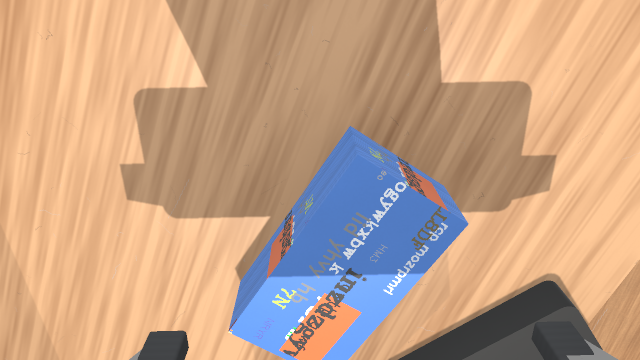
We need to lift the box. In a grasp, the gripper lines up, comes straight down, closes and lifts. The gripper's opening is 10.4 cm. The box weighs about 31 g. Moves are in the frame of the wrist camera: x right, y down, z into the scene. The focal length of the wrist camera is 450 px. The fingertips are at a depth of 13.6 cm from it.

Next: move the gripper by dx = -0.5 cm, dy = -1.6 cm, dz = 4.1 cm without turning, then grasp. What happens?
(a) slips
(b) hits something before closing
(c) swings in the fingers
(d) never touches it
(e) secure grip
e

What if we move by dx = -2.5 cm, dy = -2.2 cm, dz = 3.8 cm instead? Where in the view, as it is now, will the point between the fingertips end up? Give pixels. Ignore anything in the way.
[286, 243]

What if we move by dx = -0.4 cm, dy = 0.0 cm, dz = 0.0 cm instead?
[346, 334]

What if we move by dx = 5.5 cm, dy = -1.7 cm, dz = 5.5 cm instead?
[477, 251]

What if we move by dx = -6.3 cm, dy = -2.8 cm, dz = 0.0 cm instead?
[152, 241]

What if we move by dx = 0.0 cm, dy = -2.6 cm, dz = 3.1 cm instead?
[353, 236]
